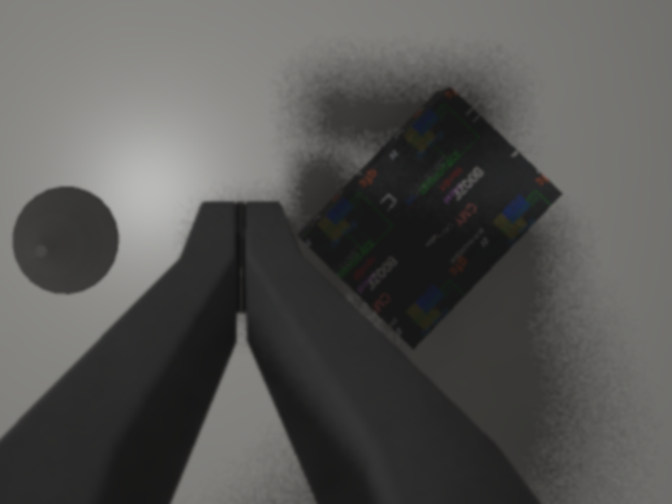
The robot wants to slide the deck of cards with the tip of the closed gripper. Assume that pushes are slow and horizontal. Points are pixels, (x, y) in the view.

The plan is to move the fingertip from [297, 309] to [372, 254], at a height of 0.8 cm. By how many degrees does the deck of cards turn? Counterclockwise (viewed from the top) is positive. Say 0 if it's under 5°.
0
